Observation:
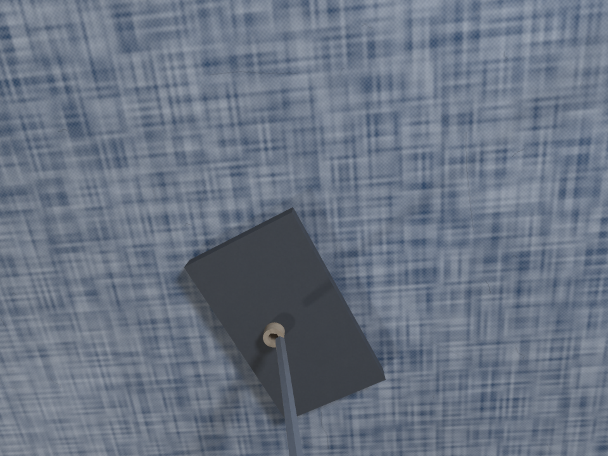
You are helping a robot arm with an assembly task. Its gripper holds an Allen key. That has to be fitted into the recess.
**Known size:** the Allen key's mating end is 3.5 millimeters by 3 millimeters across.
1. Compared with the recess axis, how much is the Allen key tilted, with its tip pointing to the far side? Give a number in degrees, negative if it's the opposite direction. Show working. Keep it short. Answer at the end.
Tip at (279, 340)
30 mm back along its center line: (289, 407)
If it were straight, that would be at (270, 403)
The difference has a component of 1.8 px to the far side
At about 3.05 px/mm, that's 1.8 / 3.05 = 0.6 mm
Its tail end leans asin(0.6 / 30) = 1° that way, so its tip points to the near side
Answer: -1
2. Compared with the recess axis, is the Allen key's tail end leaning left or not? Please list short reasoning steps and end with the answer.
Tip at (279, 340)
30 mm back along its center line: (289, 407)
If it were straight, that would be at (270, 403)
The difference has a component of 19.2 px right
At about 3.73 px/mm, that's 19.2 / 3.73 = 5.1 mm
Its tail end leans asin(5.1 / 30) = 10° that way, so its tip points left
Answer: No
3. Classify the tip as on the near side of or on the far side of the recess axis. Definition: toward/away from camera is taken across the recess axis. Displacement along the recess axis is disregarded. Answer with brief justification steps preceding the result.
Tip at (279, 340), recess at (273, 338)
Gap along the axis ≈ 5.0 mm
Pushed straight in, it lands at (281, 332)
Its miss has a component of 7.3 px to the near side
Scale that way ≈ 2.5 px/mm
Offset = 7.3 / 2.5 = 2.9 mm
Answer: Near side
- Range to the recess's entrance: 15.0 cm
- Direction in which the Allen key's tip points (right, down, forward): [-0.14, -0.35, 0.93]
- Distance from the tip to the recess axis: 3.7 mm
